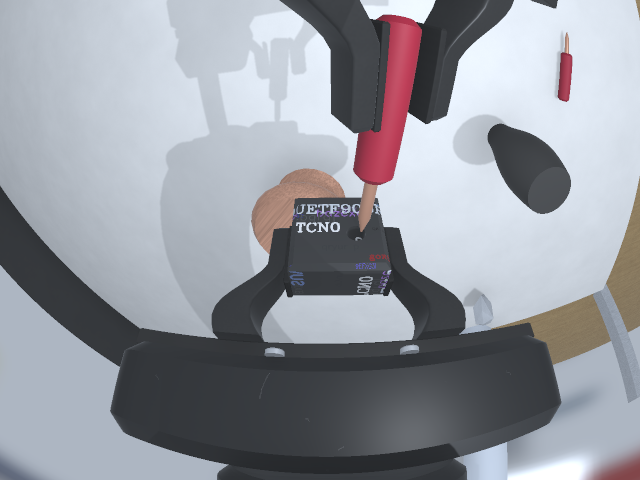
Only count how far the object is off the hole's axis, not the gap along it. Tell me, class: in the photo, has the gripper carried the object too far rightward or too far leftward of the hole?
It has carried it too far rightward.

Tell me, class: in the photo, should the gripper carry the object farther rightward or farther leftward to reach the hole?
It should carry it farther leftward.

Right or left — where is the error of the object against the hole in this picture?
Right

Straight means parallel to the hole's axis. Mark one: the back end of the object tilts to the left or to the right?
right

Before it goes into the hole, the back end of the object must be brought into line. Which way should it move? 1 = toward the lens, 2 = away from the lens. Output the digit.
1
